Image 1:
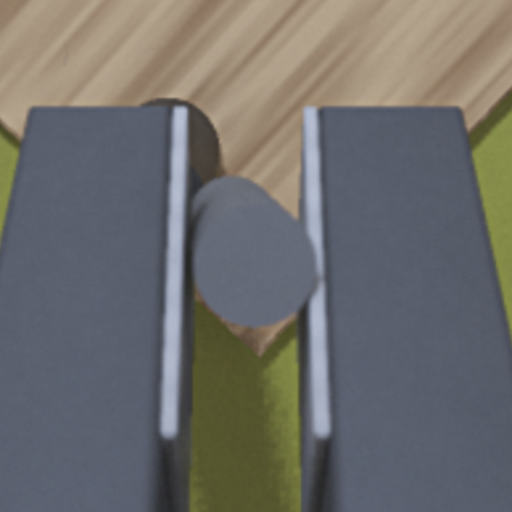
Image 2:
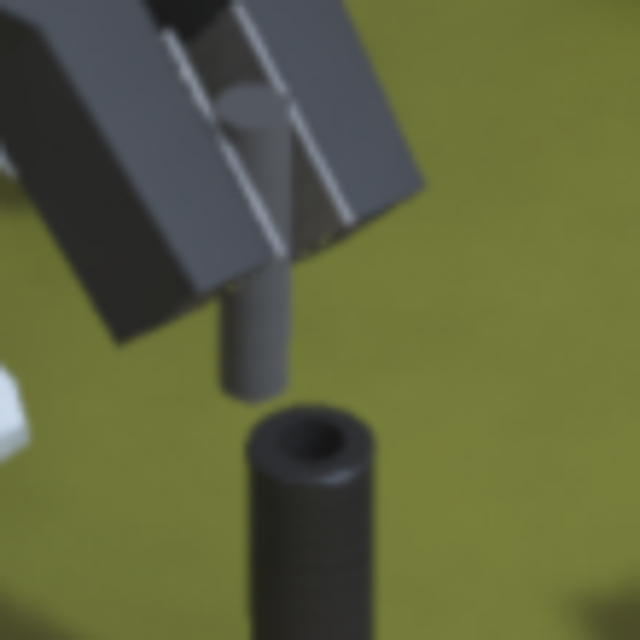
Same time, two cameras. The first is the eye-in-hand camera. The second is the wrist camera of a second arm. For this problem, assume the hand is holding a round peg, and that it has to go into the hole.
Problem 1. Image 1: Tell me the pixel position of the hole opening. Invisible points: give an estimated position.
[135, 214]
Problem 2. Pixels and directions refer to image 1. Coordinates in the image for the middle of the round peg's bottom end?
[232, 219]
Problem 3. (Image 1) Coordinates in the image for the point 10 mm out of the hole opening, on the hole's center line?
[125, 234]
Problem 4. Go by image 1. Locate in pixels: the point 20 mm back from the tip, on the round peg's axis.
[244, 244]
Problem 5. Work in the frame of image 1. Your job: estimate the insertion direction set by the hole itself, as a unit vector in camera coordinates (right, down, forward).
[0.00, -0.17, 0.99]
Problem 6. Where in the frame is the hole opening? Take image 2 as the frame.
[311, 440]
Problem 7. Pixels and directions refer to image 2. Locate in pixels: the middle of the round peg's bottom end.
[253, 379]
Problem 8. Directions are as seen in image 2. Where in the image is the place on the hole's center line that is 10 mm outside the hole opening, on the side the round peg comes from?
[310, 357]
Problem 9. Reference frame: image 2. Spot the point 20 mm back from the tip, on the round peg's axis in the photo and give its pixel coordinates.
[253, 212]
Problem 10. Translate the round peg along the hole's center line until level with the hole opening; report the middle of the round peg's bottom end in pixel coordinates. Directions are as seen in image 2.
[254, 483]
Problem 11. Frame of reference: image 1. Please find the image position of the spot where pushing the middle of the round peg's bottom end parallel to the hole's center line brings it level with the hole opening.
[233, 195]
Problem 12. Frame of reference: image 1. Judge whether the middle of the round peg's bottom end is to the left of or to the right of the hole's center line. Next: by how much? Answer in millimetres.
right, 8.5 mm
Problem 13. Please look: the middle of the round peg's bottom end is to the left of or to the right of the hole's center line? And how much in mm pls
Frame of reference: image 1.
right, 8.5 mm
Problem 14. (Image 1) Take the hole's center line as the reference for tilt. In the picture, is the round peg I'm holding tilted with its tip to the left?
Yes
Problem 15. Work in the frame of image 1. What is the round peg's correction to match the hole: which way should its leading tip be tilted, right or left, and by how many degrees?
Right, 3 degrees
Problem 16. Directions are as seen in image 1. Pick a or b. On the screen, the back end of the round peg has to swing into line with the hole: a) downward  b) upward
a
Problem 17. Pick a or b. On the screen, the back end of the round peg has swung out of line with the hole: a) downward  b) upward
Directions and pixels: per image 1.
b
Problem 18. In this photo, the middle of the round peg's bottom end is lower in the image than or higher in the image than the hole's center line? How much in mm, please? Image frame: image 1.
higher, 1.6 mm
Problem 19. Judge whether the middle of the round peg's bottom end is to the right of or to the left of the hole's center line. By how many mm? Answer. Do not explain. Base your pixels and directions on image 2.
left, 5.5 mm
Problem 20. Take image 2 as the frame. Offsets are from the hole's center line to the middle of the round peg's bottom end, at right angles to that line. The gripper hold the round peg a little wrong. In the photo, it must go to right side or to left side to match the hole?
Right side
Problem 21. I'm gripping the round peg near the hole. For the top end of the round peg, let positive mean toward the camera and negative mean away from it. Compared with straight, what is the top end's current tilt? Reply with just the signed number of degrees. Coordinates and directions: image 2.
6
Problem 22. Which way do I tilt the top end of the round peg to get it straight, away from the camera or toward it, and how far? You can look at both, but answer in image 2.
Away from the camera, 6 degrees
